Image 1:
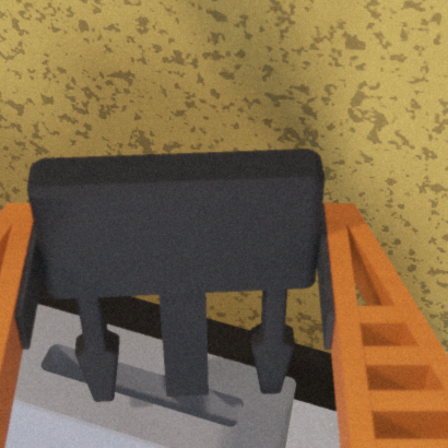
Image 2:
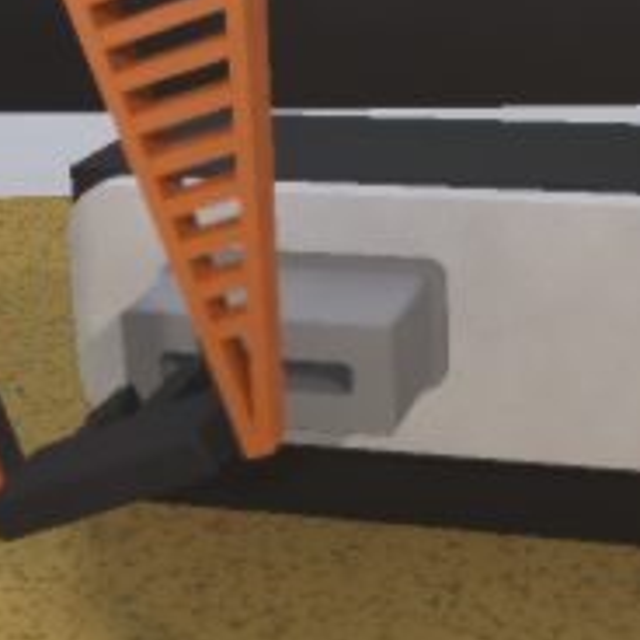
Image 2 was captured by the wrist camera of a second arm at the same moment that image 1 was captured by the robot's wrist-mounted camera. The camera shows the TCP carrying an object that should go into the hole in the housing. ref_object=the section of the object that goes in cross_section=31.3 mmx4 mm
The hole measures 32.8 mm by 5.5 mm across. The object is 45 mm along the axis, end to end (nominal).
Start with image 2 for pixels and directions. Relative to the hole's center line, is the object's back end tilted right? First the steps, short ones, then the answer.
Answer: Leading end at (197, 373)
30 mm back along its center line: (131, 449)
If it were straight, that would be at (121, 448)
The difference has a component of 9.7 px right
At about 6.48 px/mm, that's 9.7 / 6.48 = 1.5 mm
Its back end leans asin(1.5 / 30) = 3° that way, so its leading end points left
So: yes
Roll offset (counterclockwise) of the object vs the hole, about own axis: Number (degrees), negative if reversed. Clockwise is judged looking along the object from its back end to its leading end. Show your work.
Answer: Across its leading end, its midline runs from (192, 362) to (202, 385)
Matched to the hole, that would run from (196, 362) to (197, 385)
So it's rolled about 21° counterclockwise
So: 21
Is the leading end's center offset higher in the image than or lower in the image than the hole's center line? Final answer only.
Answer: higher
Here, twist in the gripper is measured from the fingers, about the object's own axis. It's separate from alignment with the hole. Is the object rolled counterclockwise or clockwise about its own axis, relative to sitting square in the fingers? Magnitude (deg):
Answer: 3 degrees counterclockwise
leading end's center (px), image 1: (187, 386)
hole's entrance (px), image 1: (141, 384)
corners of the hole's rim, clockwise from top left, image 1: (52, 342), (245, 399), (235, 428), (38, 368)
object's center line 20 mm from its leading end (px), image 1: (183, 301)
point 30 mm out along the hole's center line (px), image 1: (137, 256)
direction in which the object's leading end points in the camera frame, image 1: [0.00, 0.72, 0.69]
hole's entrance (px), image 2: (255, 373)
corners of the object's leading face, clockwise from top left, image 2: (116, 388), (269, 336), (279, 359), (126, 410)
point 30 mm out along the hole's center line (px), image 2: (187, 447)
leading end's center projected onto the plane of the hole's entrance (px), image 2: (208, 362)
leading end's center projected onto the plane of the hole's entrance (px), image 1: (186, 405)
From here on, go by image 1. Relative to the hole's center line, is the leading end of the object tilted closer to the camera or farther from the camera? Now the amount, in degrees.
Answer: 1 degree closer
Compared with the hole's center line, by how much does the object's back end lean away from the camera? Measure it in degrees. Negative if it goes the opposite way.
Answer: 1
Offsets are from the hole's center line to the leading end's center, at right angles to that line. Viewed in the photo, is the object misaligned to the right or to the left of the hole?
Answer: Right
